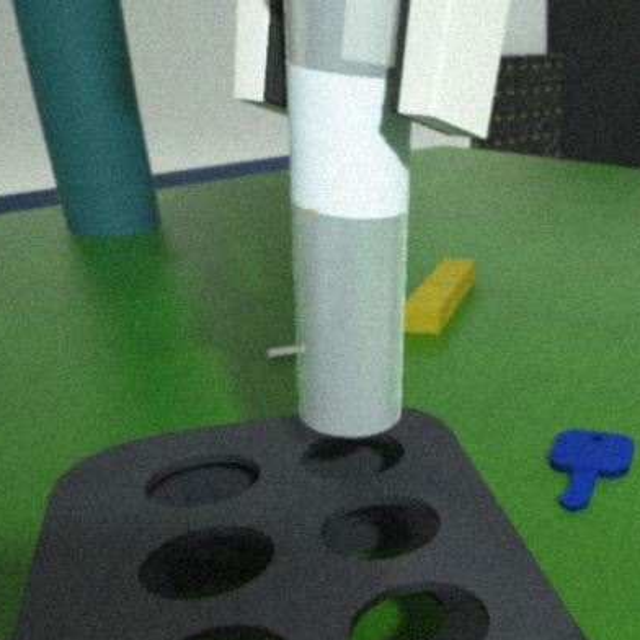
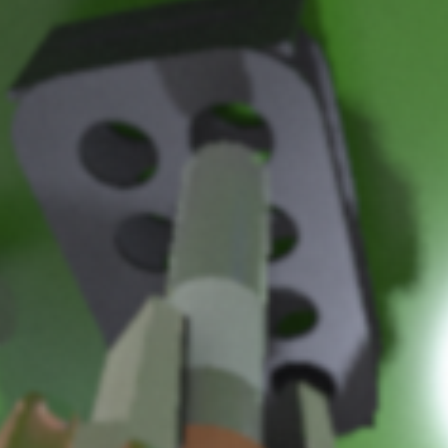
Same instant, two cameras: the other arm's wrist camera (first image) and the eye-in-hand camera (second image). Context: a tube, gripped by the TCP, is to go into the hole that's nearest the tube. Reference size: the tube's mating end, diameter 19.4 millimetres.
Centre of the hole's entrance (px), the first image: x=353, y=454
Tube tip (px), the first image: x=350, y=415
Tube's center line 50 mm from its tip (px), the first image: x=350, y=156
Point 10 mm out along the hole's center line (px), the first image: x=348, y=410
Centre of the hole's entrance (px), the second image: x=230, y=139
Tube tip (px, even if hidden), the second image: x=226, y=174
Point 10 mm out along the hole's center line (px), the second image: x=223, y=163
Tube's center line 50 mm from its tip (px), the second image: x=211, y=342
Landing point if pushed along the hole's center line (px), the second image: x=233, y=149
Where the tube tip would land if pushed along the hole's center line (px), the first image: x=355, y=460

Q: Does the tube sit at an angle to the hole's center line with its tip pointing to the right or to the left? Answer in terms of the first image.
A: Left

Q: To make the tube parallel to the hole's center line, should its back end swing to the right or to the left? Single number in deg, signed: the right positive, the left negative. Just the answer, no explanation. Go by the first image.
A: -5.4

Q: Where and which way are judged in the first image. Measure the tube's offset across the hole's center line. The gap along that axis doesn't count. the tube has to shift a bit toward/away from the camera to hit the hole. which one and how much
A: away, 2.8 mm

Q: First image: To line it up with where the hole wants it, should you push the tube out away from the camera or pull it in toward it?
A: Push out

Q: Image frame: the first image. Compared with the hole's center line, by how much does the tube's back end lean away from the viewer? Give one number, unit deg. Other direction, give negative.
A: -4.3

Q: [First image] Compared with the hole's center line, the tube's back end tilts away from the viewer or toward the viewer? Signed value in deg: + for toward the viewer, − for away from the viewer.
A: 4.3

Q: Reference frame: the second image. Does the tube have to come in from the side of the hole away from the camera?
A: Yes

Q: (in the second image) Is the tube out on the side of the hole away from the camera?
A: Yes
